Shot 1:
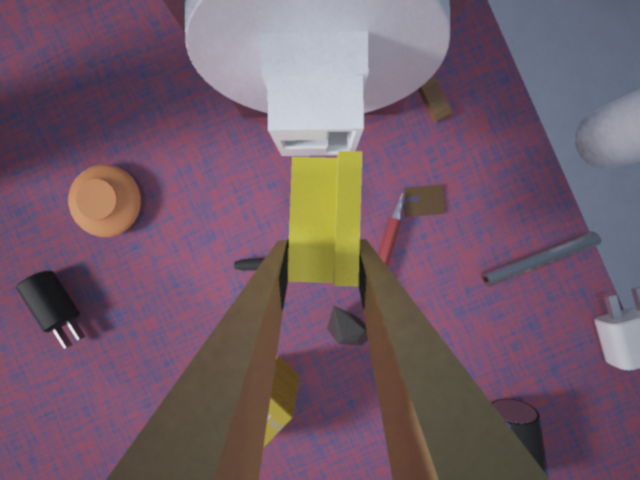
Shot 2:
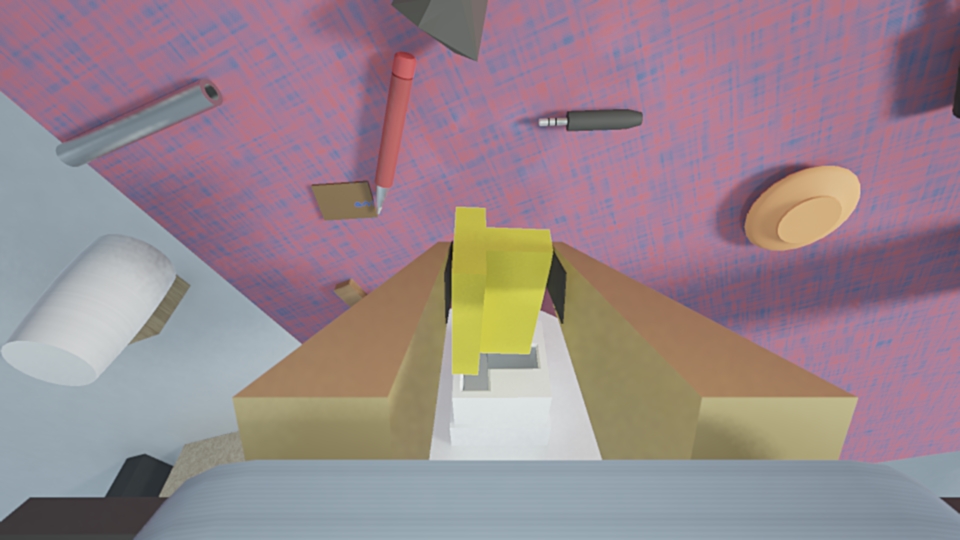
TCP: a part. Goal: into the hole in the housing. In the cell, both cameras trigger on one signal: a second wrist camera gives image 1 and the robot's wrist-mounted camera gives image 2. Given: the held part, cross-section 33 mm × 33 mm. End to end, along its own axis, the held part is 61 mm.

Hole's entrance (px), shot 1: [316, 144]
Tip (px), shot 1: [325, 161]
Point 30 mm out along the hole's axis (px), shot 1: [317, 204]
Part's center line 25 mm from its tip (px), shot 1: [323, 210]
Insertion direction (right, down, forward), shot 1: [-0.01, -1.00, -0.01]
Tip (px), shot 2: [491, 341]
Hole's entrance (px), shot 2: [500, 356]
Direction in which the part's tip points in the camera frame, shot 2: [-0.05, 0.69, 0.72]
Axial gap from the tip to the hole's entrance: 8.1 mm
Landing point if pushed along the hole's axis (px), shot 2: [490, 352]
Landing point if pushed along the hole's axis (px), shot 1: [325, 145]

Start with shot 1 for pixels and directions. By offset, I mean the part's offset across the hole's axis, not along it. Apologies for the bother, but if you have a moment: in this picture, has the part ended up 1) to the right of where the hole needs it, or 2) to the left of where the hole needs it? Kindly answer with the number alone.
1

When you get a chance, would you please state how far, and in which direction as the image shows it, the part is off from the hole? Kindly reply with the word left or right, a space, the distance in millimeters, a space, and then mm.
right 4.2 mm

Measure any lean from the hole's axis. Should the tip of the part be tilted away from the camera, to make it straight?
No

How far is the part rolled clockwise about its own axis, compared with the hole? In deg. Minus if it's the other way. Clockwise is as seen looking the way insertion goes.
0

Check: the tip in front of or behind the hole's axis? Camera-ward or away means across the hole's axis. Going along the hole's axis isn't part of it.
Behind

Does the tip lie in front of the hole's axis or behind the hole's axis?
Behind

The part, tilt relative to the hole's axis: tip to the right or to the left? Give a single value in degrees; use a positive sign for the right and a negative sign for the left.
3

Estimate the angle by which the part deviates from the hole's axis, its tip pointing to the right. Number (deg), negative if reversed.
3

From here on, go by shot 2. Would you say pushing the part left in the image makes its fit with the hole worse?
Yes

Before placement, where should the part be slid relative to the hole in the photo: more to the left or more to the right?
It should be slid more to the right.

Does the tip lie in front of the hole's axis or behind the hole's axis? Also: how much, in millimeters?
1.7 mm behind
